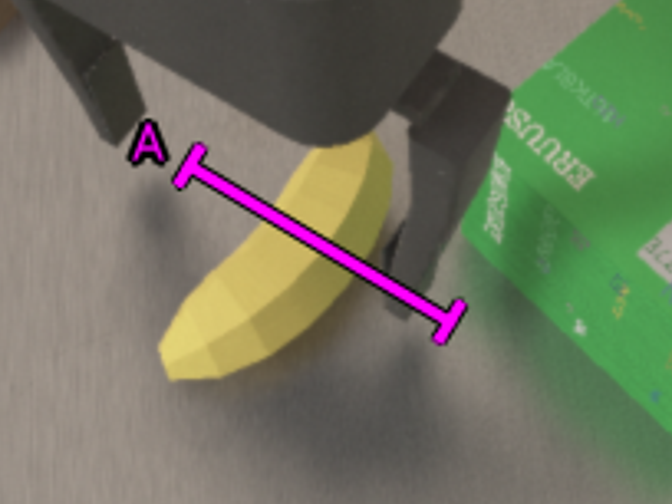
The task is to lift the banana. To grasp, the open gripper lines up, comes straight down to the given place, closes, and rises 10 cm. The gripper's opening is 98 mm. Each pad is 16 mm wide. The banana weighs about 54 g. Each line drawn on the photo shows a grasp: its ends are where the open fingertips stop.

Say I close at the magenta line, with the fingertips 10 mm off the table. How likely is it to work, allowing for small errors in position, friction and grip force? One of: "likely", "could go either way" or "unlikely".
likely
